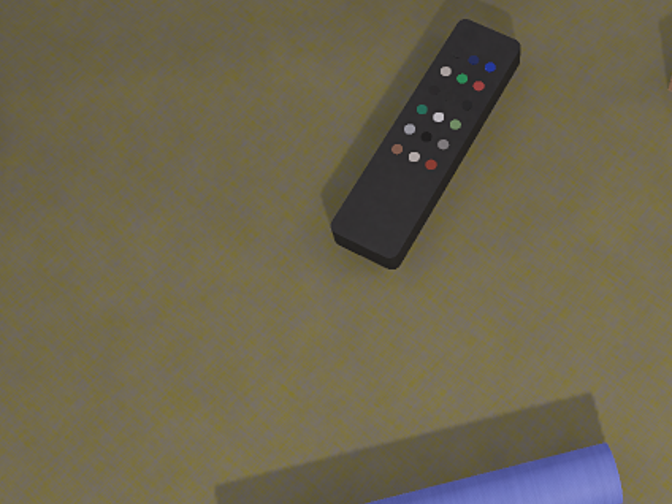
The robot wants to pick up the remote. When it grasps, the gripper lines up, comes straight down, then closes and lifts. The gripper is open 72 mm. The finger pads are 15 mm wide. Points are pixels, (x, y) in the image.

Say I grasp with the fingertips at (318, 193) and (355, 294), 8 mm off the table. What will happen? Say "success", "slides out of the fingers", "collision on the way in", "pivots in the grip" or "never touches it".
slides out of the fingers
